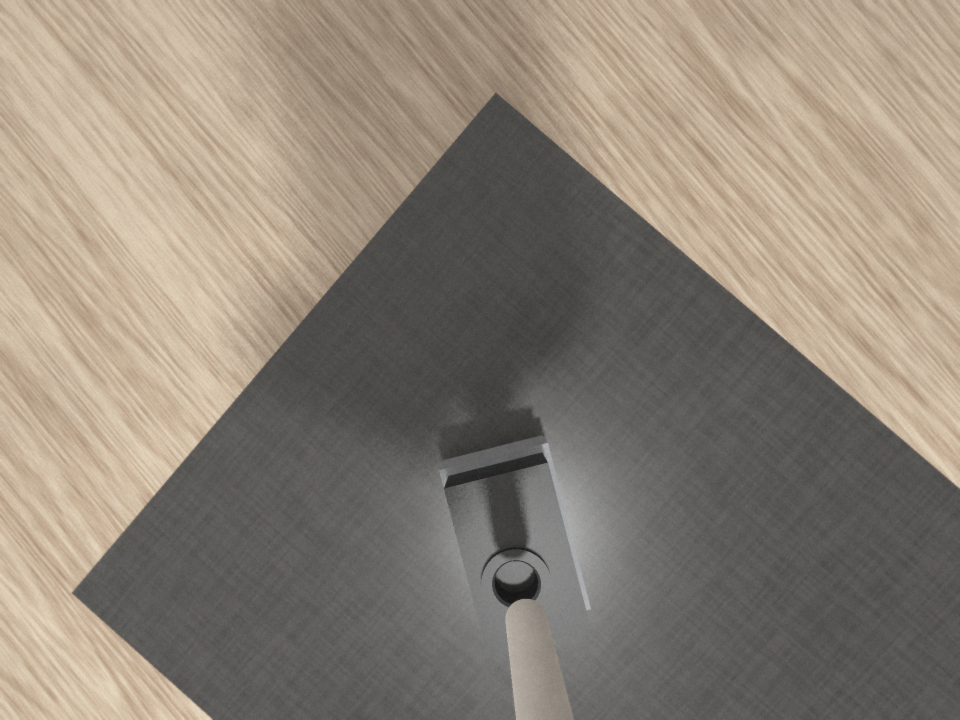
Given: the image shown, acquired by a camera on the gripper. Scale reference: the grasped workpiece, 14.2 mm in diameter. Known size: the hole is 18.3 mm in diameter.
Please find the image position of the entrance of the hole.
(516, 584)

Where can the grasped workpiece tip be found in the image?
(526, 618)

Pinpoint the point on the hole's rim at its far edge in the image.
(519, 606)

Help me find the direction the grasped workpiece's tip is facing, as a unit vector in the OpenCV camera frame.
[0.00, -0.04, 1.00]

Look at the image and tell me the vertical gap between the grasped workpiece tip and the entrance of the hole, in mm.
29.3 mm

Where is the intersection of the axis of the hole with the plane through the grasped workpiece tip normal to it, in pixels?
(522, 631)

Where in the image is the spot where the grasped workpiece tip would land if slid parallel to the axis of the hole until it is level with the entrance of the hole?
(519, 573)

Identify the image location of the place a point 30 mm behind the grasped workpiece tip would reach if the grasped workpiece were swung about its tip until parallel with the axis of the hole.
(535, 689)

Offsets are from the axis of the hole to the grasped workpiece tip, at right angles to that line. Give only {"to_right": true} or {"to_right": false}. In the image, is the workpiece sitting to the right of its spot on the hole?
{"to_right": true}

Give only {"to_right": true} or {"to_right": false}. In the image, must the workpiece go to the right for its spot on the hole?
{"to_right": false}

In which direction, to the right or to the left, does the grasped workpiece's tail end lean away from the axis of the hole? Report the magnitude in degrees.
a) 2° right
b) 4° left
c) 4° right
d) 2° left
a

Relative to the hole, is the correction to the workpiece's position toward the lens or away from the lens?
Away from the lens

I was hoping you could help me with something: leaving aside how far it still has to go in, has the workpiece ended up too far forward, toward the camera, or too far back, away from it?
forward

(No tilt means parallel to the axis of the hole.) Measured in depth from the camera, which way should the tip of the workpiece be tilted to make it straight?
Away from the camera

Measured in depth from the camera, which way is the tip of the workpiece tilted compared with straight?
Toward the camera
